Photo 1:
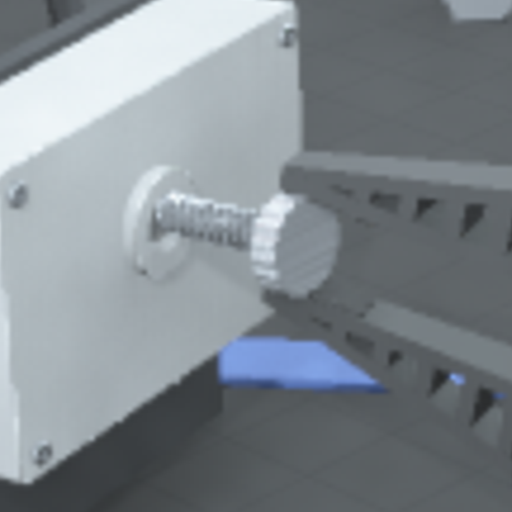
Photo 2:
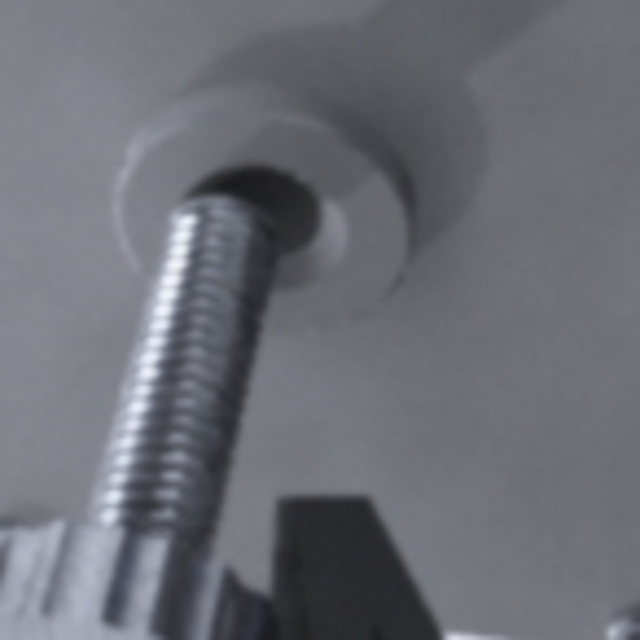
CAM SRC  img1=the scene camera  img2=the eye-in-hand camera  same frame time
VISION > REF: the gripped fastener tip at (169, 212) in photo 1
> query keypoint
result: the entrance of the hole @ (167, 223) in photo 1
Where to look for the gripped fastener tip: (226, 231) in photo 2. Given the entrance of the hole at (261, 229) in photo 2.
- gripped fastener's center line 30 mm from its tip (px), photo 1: (287, 241)
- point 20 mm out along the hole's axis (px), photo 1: (253, 243)
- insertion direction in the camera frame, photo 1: [-0.82, -0.27, 0.51]
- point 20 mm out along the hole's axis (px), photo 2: (221, 453)
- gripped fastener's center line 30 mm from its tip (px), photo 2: (126, 627)
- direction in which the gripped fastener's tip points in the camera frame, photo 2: [0.24, -0.65, 0.72]
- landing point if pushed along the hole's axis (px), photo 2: (227, 224)
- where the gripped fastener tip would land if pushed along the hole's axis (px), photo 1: (166, 211)
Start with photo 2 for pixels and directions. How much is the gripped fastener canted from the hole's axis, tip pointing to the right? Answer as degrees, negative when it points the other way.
2.1
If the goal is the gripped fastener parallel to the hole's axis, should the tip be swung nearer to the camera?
no
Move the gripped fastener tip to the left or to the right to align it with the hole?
right
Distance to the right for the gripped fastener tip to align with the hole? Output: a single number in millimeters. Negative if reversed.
2.4
